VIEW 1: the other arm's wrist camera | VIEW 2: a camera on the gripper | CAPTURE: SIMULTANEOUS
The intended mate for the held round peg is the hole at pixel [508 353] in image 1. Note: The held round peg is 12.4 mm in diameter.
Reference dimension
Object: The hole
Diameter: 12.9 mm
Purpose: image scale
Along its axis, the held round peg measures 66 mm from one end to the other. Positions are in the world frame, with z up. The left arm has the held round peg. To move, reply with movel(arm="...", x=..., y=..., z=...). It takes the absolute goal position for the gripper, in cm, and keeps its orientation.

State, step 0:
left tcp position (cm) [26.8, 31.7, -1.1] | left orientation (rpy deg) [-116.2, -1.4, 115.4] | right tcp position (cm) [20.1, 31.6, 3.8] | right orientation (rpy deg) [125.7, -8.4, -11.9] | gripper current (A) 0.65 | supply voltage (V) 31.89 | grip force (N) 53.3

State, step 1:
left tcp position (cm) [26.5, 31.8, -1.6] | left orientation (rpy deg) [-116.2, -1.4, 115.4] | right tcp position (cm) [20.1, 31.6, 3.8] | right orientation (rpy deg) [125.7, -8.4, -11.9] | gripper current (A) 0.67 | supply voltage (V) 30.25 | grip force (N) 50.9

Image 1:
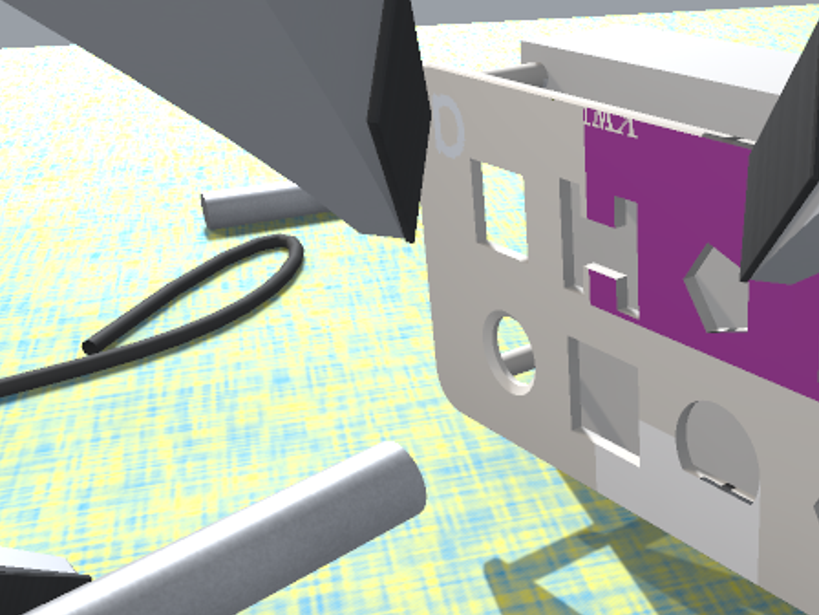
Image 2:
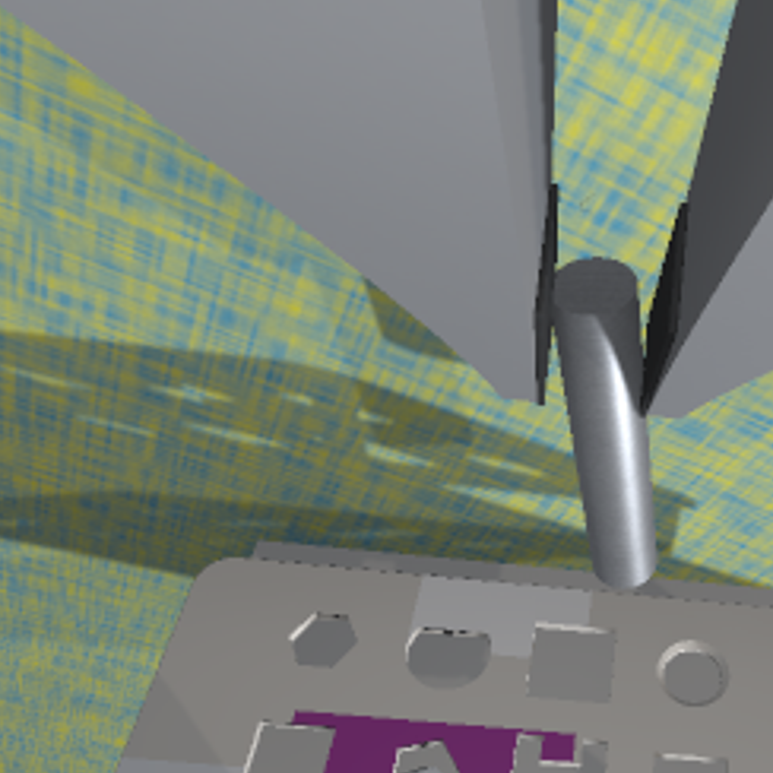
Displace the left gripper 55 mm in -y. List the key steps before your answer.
Now at [26.5, 31.8, -1.6]
Move by [0.0, -5.5, 0.0]
x: 26.5 + 0.0 = 26.5
y: 31.8 - 5.5 = 26.3
z: -1.6 + 0.0 = -1.6
=> movel(arm="left", x=26.5, y=26.3, z=-1.6)
